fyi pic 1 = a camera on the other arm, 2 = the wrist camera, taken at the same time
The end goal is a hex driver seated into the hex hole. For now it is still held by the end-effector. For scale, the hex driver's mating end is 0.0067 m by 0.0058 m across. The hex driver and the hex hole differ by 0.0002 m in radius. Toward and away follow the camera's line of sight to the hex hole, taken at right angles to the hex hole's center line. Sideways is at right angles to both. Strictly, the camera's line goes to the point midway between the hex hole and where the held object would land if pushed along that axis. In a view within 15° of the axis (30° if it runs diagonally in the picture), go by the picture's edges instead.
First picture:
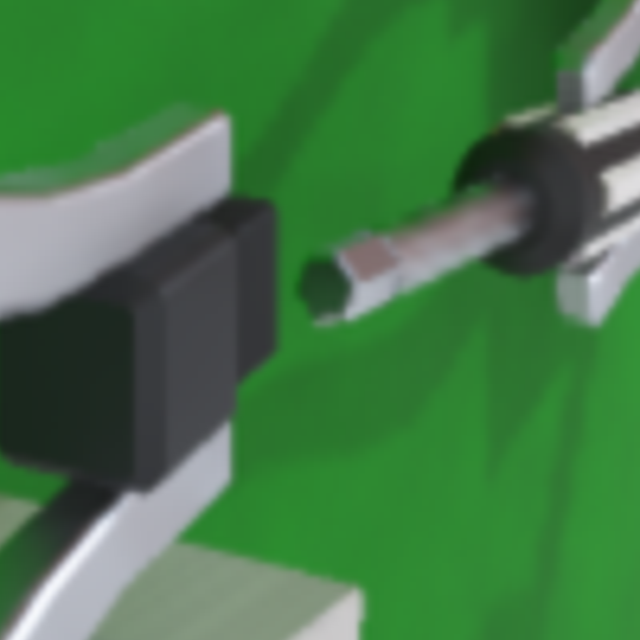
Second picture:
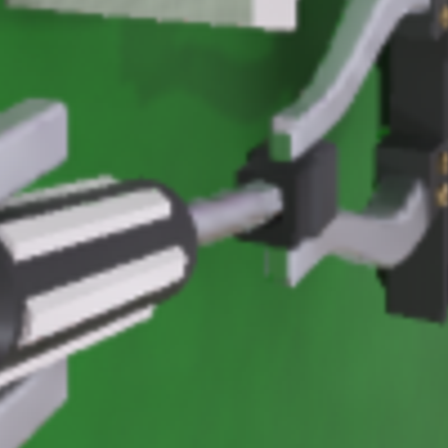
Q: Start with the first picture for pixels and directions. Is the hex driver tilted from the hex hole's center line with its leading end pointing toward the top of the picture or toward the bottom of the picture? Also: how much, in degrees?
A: up, 7 deg
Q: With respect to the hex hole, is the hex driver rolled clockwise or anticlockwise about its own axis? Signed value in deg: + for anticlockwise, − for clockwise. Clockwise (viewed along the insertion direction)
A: 17
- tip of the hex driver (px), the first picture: (325, 288)
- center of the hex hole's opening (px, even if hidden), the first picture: (215, 267)
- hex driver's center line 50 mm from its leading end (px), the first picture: (505, 207)
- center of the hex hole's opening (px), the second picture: (265, 209)
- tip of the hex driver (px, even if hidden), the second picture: (265, 200)
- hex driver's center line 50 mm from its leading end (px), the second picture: (154, 237)
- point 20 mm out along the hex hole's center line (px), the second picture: (227, 242)
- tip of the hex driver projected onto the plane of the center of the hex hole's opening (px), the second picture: (288, 180)
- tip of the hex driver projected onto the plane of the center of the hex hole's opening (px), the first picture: (260, 344)
